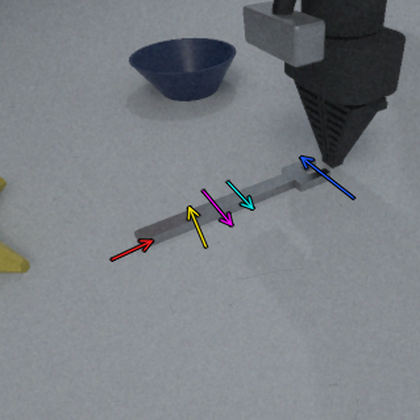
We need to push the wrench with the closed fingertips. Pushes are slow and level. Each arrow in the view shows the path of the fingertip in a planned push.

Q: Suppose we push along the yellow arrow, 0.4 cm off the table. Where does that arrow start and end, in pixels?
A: From (205, 246) to (189, 207)

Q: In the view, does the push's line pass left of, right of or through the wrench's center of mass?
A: Left of it

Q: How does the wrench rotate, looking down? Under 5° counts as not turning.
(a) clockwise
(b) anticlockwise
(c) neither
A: a
